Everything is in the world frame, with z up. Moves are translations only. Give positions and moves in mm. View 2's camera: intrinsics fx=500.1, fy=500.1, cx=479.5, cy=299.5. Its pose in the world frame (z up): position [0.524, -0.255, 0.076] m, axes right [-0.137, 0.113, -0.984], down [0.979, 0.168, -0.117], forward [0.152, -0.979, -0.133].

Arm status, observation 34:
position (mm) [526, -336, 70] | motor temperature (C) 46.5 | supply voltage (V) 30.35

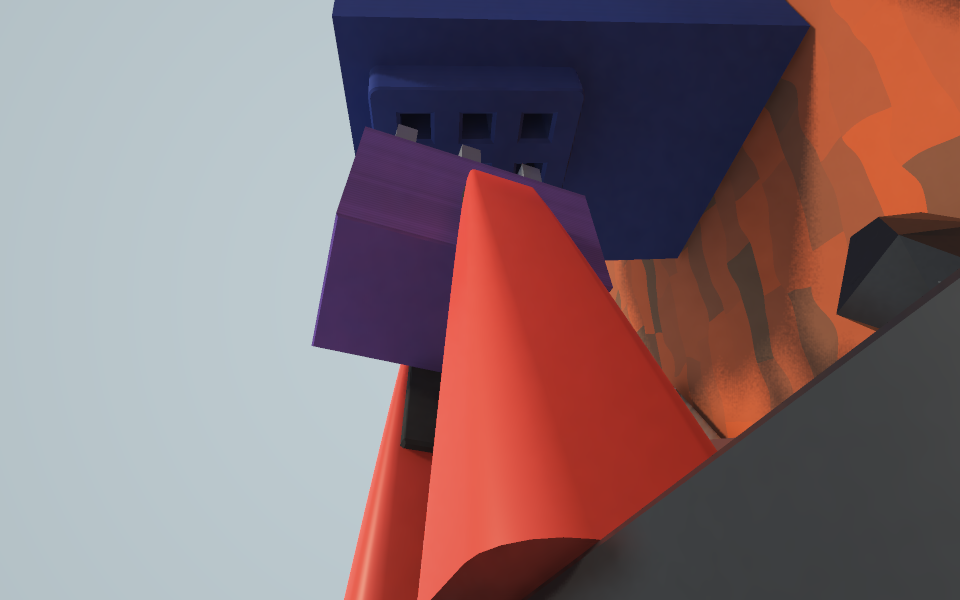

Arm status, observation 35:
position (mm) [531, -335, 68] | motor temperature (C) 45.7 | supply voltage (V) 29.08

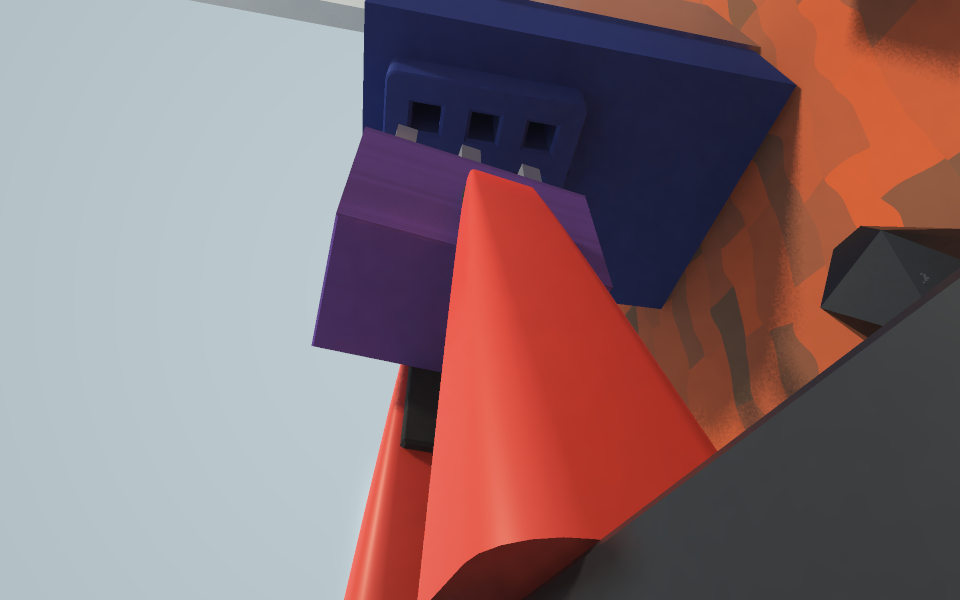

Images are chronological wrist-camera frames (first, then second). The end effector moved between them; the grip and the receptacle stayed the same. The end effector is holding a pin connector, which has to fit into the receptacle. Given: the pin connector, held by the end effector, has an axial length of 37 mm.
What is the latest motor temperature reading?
45.7 C

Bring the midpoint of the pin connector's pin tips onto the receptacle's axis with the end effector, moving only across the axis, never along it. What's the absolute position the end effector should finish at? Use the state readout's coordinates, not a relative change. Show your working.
Now at [531, -335, 68]
Move by [0, 0, -4]
x: 531 + 0 = 531
y: -335 + 0 = -335
z: 68 - 4 = 64
So: [531, -335, 64]

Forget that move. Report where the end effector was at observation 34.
[526, -336, 70]

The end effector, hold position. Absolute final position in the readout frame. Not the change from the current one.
[531, -335, 68]
